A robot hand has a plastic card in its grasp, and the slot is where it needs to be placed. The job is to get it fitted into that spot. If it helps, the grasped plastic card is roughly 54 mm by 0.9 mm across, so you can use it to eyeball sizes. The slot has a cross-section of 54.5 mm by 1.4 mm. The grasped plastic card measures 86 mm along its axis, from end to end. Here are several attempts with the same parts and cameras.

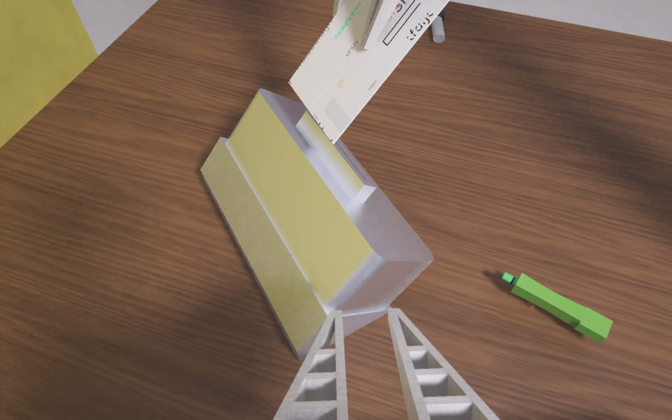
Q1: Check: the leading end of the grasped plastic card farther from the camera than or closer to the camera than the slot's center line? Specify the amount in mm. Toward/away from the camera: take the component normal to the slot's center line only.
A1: closer, 5 mm

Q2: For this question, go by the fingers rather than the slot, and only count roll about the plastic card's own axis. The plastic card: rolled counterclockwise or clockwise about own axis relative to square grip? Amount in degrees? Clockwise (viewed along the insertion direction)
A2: counterclockwise, 7.5°

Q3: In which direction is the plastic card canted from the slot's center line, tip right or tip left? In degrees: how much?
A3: left, 1.9°

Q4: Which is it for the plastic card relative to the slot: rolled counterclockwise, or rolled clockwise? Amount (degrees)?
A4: clockwise, 2.1°

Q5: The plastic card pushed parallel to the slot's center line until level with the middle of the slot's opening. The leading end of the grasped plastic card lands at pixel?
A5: (301, 122)

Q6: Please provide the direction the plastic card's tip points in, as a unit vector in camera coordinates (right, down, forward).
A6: [-0.60, 0.69, 0.40]

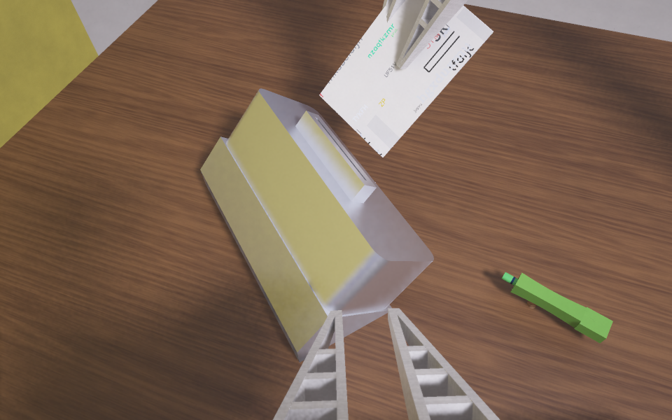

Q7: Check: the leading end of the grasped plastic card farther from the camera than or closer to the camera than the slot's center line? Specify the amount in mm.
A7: farther, 21 mm

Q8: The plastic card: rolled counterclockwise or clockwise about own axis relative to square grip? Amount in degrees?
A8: counterclockwise, 21.6°

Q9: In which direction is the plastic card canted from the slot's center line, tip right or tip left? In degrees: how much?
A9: left, 1.8°

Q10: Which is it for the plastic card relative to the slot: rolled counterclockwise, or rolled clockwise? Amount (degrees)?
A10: counterclockwise, 21.6°

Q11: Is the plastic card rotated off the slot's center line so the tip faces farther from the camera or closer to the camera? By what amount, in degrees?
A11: farther, 0.8°

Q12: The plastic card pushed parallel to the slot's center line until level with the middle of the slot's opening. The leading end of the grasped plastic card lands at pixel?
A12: (343, 135)

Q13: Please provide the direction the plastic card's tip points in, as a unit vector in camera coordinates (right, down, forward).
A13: [-0.60, 0.68, 0.42]
